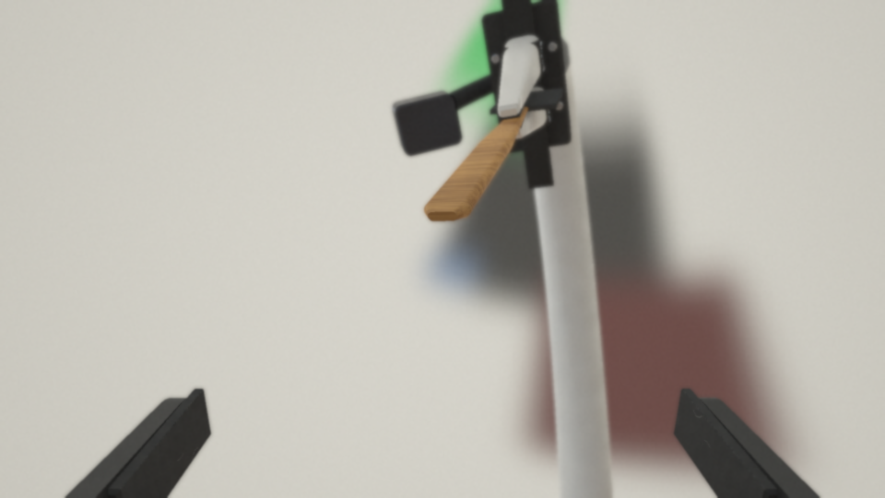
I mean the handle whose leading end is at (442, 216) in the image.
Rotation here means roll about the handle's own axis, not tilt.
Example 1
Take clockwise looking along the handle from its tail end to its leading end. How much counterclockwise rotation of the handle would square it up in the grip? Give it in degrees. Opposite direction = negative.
-4
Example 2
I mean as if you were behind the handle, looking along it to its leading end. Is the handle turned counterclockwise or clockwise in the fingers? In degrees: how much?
Counterclockwise, 4°
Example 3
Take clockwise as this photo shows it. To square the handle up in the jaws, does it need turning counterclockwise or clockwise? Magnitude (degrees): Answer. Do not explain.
Counterclockwise, 4°
